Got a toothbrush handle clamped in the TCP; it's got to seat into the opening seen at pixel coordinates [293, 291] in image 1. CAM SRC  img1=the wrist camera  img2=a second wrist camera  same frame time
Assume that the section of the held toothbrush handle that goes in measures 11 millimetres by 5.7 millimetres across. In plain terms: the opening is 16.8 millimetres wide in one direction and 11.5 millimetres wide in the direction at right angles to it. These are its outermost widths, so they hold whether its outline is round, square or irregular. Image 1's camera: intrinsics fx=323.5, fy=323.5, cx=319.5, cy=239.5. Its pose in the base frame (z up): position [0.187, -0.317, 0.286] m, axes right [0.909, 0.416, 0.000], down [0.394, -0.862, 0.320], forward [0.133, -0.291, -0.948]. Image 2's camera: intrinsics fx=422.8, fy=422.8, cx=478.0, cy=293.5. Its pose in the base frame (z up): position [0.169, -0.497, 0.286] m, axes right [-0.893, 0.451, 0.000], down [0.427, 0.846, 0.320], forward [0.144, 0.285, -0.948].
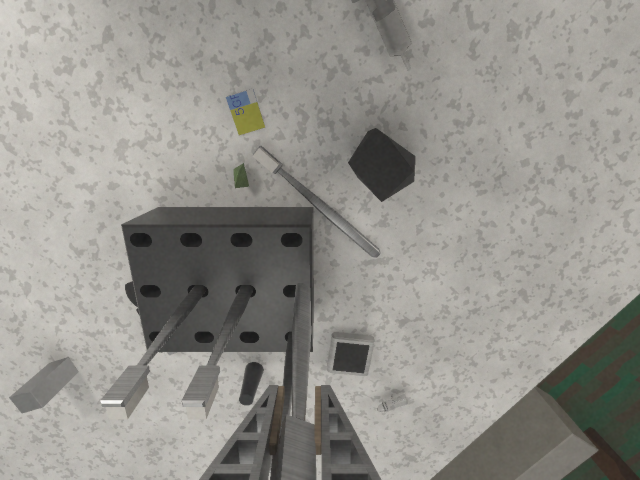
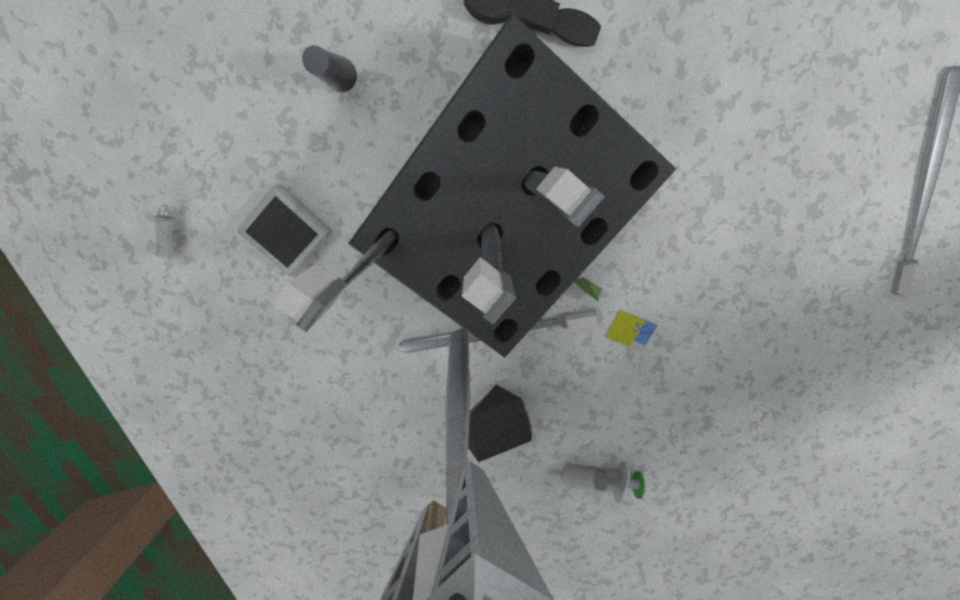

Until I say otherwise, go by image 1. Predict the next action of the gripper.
Swing the toothbrush handle's tail end 4° away from the camera, pivoting on its leading end. Twist it 26° counterclockwise, as seen from its tail end. Move the toothbrush handle 7.0 mm left and 18.0 mm away from the camera. Then slide it straight in.
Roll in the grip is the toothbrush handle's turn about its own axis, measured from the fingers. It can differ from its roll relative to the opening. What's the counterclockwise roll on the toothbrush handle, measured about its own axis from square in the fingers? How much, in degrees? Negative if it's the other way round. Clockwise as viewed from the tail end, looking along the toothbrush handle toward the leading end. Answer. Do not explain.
-25
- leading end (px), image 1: (303, 285)
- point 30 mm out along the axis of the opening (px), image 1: (289, 310)
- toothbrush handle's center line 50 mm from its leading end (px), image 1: (302, 319)
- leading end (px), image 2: (459, 332)
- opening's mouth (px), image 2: (448, 287)
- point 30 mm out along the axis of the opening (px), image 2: (444, 305)
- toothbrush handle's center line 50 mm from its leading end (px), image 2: (458, 386)
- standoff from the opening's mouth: 23.5 mm
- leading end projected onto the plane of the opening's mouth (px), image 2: (460, 316)
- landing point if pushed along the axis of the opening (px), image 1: (304, 272)
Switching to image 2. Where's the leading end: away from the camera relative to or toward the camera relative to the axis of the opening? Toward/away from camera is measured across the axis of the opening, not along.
away
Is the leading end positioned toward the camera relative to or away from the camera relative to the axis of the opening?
away
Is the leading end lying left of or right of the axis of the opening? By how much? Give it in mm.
right, 10.0 mm
